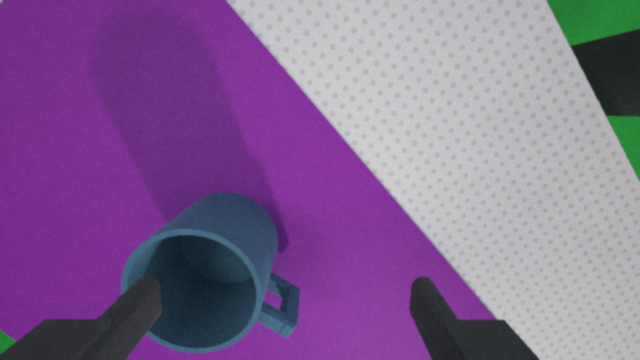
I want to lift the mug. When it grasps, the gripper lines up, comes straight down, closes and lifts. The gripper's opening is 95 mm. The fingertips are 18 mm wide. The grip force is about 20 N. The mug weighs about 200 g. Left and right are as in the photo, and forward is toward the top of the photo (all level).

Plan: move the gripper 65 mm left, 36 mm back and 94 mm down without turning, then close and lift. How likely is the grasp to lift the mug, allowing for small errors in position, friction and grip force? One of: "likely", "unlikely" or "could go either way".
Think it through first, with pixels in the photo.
Open fingertips: (140, 261) and (274, 262)
Their height above the table: 39 mm
Way in: clear.
The fingers overlap it by 37 mm from their tips.
Width at the pads: 81 mm
Once gripped, the pads press on it head-on.
Weight: about 200 g
Center of mass: (223, 261), 5 mm horizontally from the middle of where it's gripped
The pads can hold that.
Answer: likely

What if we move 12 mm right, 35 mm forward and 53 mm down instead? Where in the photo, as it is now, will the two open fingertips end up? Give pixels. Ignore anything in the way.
(226, 175) and (405, 177)

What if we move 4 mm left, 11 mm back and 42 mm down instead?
(195, 266) and (376, 267)

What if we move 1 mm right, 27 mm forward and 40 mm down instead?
(196, 197) and (390, 199)

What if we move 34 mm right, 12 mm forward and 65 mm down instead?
(272, 209) and (434, 211)

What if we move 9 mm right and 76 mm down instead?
(235, 222) and (386, 223)

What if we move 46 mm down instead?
(204, 243) and (383, 244)

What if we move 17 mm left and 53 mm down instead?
(178, 238) and (350, 239)

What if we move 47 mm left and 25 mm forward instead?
(20, 236) and (286, 238)
